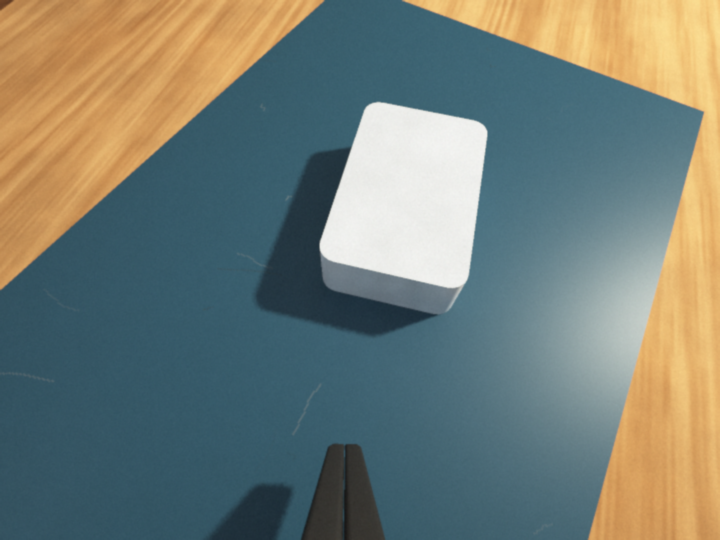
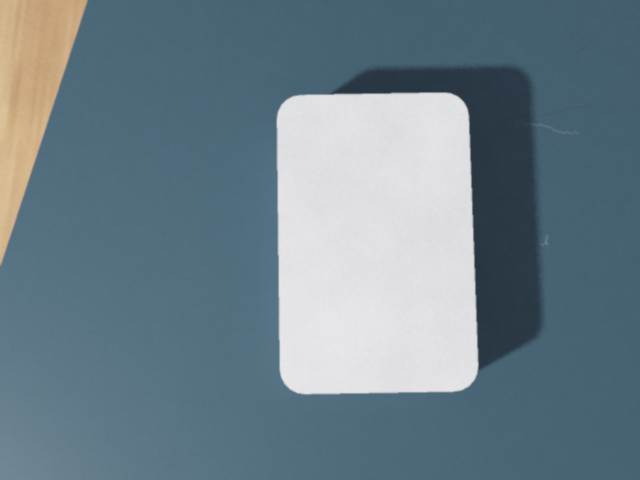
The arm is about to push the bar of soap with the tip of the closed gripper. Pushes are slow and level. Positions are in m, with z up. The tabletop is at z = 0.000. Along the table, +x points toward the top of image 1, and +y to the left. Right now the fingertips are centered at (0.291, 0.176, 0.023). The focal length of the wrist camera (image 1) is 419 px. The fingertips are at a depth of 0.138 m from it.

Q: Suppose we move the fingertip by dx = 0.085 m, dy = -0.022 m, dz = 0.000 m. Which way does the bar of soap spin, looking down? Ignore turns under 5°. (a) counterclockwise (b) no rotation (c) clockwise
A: b

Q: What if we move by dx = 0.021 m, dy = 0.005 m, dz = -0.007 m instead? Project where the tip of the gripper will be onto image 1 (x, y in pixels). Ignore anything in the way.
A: (331, 388)
